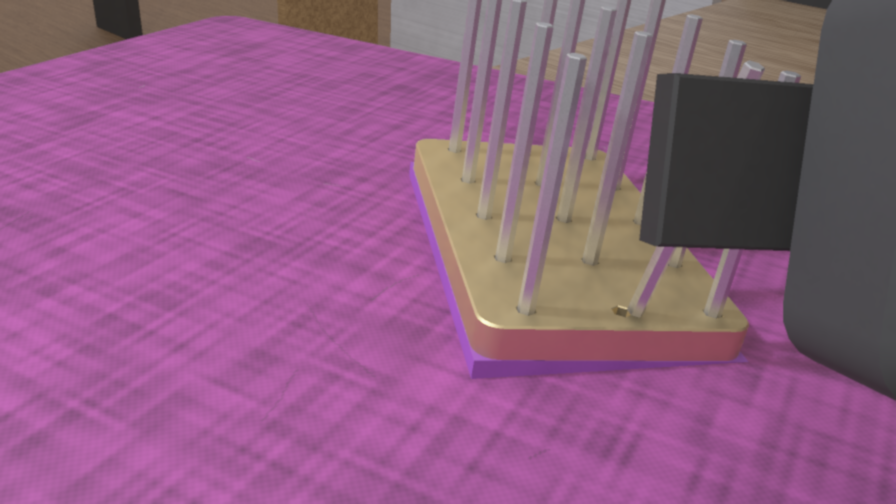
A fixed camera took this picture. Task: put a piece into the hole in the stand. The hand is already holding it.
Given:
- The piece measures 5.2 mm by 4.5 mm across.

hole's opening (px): (621, 311)
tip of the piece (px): (634, 312)
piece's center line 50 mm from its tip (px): (702, 172)
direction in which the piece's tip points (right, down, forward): [-0.22, 0.76, 0.61]
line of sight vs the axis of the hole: 60 deg
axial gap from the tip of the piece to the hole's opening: 1 mm
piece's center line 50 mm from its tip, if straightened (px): (678, 155)
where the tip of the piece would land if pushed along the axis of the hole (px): (634, 314)
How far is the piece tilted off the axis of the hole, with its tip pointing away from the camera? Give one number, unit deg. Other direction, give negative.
7
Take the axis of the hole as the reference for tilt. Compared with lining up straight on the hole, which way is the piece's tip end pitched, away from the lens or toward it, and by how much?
Away from the lens, 7°
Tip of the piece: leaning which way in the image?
Left
